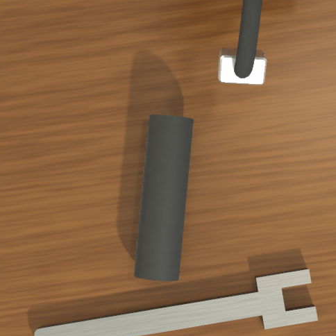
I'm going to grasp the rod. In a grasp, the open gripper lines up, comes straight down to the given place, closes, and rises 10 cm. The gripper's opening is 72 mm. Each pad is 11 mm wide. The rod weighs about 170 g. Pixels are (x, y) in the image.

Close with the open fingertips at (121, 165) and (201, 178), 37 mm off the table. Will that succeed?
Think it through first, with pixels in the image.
Way in: clear.
The fingers overlap it by 4 mm from their tips.
They meet a corner or a slope.
That's too steep for friction to hold.
Answer: No.
